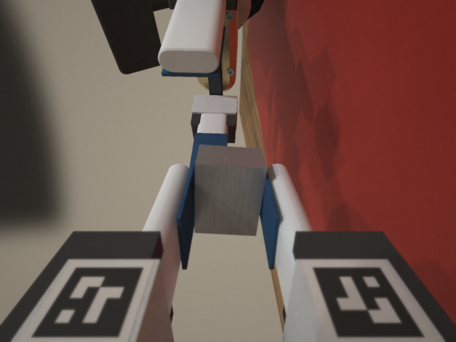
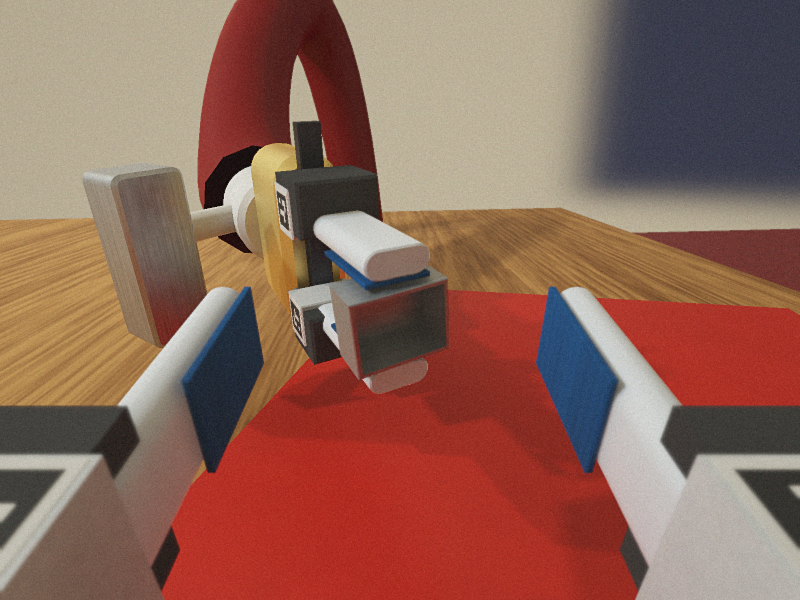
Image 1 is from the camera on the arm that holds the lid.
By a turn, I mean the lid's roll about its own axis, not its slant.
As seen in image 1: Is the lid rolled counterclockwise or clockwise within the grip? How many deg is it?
clockwise, 4°
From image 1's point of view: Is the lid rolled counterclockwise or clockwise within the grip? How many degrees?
clockwise, 4°
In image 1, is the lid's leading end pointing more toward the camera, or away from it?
away
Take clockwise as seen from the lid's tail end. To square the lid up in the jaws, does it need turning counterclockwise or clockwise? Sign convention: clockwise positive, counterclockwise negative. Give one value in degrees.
-4
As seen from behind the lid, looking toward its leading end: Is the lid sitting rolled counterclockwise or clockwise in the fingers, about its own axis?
clockwise
